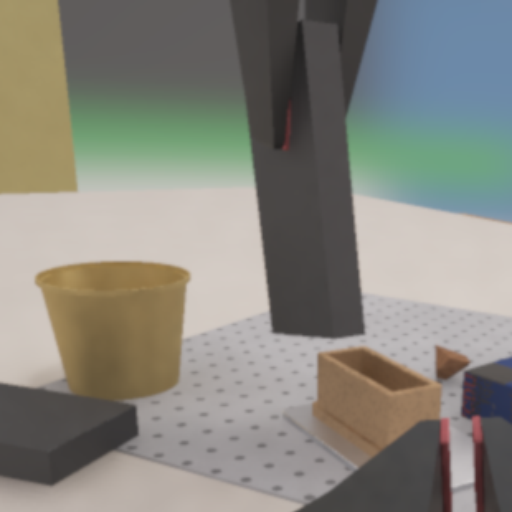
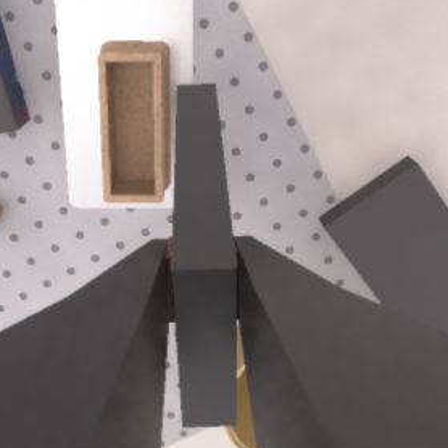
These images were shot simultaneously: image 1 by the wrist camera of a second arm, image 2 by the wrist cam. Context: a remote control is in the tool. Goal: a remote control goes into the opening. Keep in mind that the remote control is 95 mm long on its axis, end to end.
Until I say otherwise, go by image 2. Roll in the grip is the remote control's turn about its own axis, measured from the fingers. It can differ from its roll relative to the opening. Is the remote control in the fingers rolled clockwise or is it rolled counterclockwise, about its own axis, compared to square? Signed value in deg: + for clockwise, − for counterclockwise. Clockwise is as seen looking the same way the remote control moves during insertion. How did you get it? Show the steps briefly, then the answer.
Across its tip, its midline runs from [180, 147] to [216, 146]
Square in the fingers, that would run from [180, 147] to [216, 146]
So it's rolled about 0°
So: 0
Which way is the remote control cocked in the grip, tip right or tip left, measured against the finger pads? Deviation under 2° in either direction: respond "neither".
neither
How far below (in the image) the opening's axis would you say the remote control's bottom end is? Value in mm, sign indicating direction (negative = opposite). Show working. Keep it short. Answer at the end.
Tip at [198, 147], opening at [131, 131]
Gap along the axis ≈ 15.2 mm
Pushed straight in, it lands at [197, 136]
Its miss has a component of 5.6 px down in the image
Scale that way ≈ 2.79 px/mm
Offset = 5.6 / 2.79 = 2.0 mm
So: 2.0
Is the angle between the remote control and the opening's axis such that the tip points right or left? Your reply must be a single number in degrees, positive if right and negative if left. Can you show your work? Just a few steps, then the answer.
Tip at [198, 147]
50 mm back along its center line: [202, 231]
If it were straight, that would be at [202, 194]
The difference has a component of 0.2 px right
At about 3.88 px/mm, that's 0.2 / 3.88 = 0.1 mm
Its back end leans asin(0.1 / 50) = 0° that way
So: 0
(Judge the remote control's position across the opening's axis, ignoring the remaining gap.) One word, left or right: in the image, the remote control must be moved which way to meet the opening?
left
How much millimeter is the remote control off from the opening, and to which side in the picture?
23.3 mm to the right
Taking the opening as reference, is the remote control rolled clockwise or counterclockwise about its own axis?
counterclockwise
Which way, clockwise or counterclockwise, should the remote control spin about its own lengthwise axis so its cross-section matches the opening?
clockwise
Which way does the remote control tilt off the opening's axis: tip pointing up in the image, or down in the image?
up
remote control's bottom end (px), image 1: [316, 334]
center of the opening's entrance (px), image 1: [376, 368]
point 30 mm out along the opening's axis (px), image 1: [378, 287]
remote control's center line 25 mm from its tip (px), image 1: [308, 260]
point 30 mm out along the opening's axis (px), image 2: [123, 152]
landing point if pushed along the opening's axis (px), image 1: [316, 376]
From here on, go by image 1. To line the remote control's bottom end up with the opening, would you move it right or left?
right
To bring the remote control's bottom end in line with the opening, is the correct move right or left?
right
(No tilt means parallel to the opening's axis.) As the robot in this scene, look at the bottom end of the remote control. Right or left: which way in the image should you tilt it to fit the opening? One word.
left
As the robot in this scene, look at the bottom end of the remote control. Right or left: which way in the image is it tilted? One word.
right
